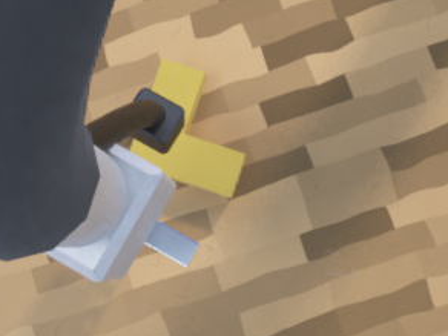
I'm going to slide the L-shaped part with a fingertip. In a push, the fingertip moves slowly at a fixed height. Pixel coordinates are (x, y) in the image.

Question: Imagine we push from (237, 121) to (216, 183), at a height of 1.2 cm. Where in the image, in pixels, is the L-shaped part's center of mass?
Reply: (182, 136)

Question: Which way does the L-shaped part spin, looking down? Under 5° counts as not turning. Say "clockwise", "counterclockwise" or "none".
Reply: clockwise
